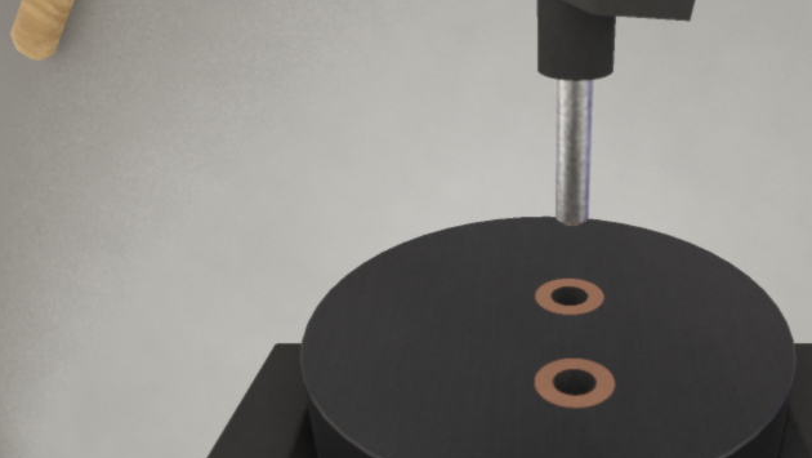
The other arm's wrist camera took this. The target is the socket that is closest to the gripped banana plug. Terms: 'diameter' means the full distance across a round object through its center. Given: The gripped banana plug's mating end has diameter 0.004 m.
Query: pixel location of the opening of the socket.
(569, 296)
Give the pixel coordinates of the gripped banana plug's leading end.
(571, 220)
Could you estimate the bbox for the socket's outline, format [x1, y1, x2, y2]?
[550, 286, 588, 306]
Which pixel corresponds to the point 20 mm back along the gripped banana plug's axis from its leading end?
(575, 50)
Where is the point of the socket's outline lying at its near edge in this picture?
(569, 306)
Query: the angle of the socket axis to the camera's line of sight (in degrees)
58°
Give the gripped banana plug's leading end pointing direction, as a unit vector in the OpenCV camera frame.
[0.00, 0.85, 0.53]
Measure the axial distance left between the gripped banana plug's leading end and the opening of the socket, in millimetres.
10.5 mm
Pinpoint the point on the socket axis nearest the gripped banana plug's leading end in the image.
(571, 220)
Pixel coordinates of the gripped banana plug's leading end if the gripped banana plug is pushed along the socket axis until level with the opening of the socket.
(570, 296)
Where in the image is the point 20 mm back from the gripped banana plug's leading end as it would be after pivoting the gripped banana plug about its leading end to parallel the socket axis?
(575, 50)
